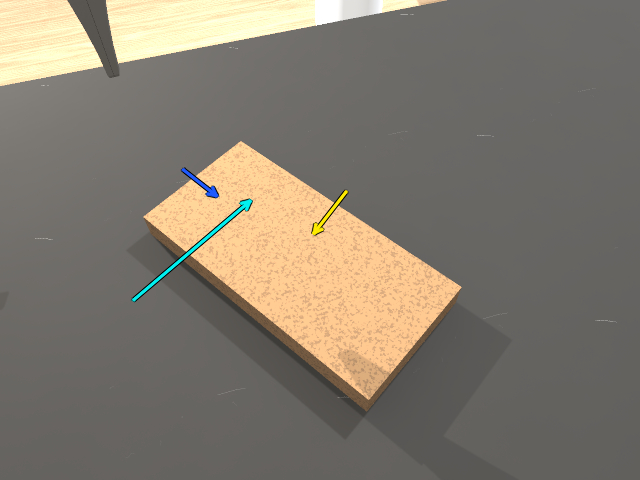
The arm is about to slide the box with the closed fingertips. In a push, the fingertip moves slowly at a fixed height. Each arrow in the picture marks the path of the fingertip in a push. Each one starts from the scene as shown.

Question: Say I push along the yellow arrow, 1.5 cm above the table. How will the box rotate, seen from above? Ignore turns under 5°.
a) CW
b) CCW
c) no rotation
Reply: c

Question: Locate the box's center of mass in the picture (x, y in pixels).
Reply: (295, 258)

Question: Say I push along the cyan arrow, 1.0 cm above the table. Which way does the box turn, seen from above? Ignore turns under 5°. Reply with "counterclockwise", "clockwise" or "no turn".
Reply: clockwise
